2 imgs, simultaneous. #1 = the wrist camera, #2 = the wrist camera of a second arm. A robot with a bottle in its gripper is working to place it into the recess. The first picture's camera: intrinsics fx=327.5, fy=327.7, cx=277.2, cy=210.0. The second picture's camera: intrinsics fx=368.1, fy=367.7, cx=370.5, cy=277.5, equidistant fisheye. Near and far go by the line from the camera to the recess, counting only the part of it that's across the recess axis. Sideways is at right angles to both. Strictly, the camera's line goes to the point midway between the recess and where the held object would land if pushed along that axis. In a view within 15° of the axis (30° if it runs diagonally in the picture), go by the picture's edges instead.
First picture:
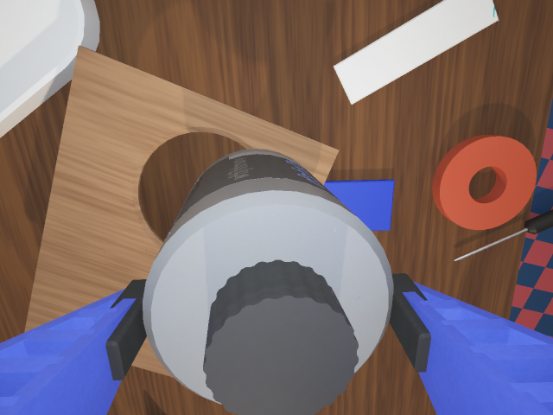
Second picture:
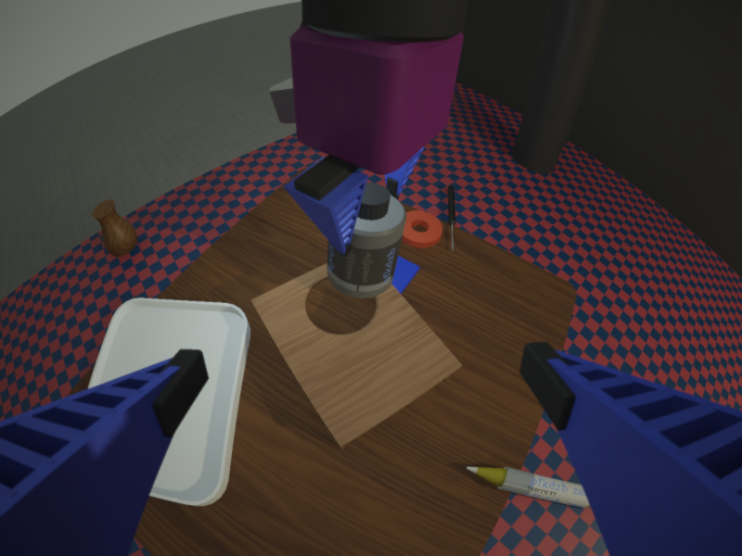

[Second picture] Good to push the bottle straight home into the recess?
No. Swing the bottle's tail end 3.5 degrees to the left and 4.9 degrees nearer to the camera, pivoting on its leading end. Shift the bottle 1.4 cm to the left and 1.6 cm nearer to the camera. Then guide it straight in.
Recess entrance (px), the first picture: [204, 200]
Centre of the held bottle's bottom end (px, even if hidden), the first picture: [256, 215]
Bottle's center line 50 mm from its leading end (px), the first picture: [268, 285]
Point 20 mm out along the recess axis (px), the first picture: [193, 216]
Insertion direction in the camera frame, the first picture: [-0.02, -0.31, 0.95]
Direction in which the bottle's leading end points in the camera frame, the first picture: [-0.12, -0.30, 0.94]
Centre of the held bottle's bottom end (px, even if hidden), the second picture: [360, 274]
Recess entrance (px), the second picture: [340, 301]
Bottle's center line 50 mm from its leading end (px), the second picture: [366, 223]
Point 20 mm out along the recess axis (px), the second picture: [340, 286]
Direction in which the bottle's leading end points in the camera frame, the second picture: [-0.11, 0.67, 0.73]
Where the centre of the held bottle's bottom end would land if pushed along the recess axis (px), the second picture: [359, 284]
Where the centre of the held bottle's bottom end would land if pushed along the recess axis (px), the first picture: [257, 205]
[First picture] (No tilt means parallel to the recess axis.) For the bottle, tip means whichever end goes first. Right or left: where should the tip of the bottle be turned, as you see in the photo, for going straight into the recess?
right
